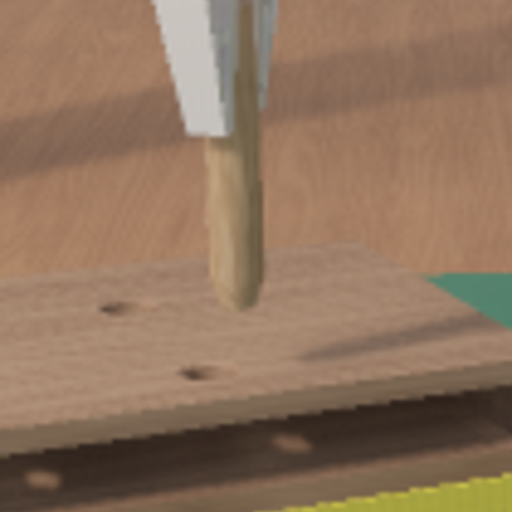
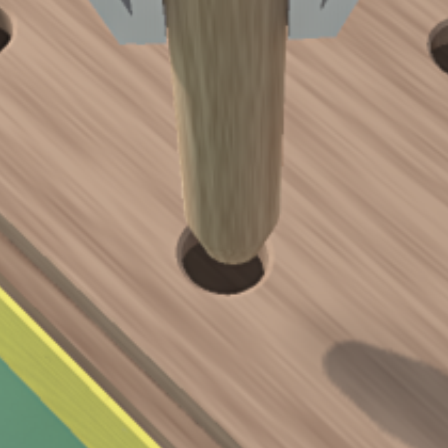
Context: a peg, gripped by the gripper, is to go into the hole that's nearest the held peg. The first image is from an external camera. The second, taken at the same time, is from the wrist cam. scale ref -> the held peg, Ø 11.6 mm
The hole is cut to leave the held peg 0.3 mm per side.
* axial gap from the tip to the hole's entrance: 1.55 cm
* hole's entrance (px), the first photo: [210, 371]
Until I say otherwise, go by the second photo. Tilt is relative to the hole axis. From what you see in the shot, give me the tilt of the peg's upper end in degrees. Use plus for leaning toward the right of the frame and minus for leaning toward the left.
-5.5°
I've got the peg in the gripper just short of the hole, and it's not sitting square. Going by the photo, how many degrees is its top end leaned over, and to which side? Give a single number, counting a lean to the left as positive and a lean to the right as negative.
5.5°
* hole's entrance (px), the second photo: [225, 253]
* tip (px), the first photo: [239, 304]
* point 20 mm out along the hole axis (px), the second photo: [237, 172]
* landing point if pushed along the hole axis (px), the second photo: [223, 296]
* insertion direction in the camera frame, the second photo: [-0.06, 0.53, 0.84]
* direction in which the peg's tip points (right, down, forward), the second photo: [0.04, 0.53, 0.84]
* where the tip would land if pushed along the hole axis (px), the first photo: [238, 375]
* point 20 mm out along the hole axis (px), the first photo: [210, 280]
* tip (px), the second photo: [233, 237]
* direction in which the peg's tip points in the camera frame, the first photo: [0.00, 0.98, 0.22]
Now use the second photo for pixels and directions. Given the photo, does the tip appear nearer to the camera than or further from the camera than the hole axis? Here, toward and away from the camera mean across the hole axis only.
nearer
